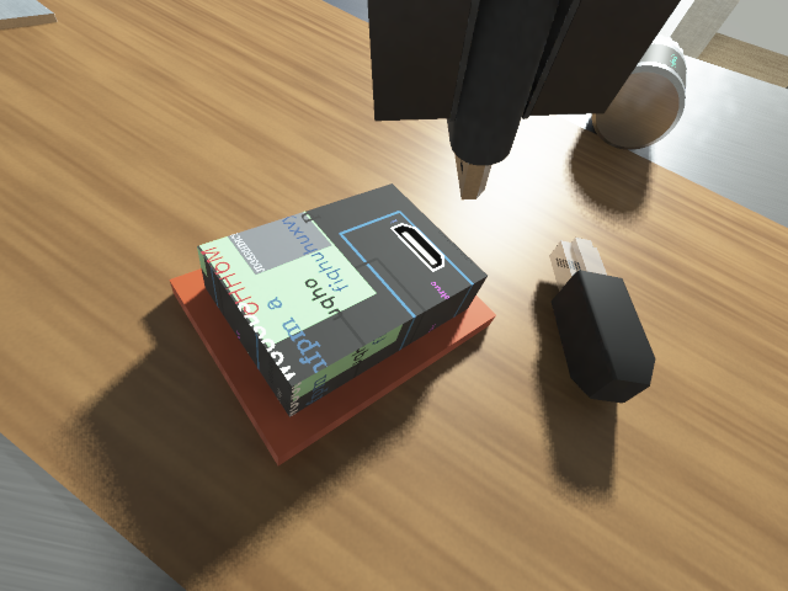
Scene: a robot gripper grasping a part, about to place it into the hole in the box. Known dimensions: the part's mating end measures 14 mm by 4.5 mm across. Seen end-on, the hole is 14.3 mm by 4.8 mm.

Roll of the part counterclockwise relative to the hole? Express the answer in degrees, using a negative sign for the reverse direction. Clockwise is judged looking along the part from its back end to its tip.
-35

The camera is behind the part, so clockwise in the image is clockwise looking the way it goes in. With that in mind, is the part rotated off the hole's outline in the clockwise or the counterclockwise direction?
It's rotated off in the clockwise direction.

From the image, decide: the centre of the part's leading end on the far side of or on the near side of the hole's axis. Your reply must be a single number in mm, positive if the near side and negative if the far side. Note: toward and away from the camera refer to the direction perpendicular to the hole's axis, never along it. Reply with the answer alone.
2

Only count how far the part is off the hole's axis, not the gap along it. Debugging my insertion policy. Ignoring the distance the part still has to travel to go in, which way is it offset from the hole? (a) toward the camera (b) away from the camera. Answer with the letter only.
a

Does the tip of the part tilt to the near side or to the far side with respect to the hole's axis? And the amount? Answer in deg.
far side, 16°

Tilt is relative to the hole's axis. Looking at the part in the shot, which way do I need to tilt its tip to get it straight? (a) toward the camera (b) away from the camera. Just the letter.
a

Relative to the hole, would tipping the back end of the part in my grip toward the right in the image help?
Yes

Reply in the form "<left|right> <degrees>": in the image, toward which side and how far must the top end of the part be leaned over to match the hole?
right 8

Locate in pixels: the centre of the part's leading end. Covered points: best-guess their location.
[468, 170]

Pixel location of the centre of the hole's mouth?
[420, 245]

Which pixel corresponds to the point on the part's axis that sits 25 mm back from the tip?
[498, 32]

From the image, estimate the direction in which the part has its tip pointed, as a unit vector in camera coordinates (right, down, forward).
[0.00, 0.45, 0.89]

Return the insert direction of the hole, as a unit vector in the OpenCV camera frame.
[-0.22, 0.61, 0.76]

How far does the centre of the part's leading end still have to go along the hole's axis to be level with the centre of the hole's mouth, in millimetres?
24 mm

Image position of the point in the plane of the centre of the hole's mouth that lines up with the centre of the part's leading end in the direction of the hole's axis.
[431, 257]

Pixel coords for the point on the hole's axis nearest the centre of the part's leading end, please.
[453, 156]

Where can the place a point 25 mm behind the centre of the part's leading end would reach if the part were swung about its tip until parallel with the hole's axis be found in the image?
[533, 18]
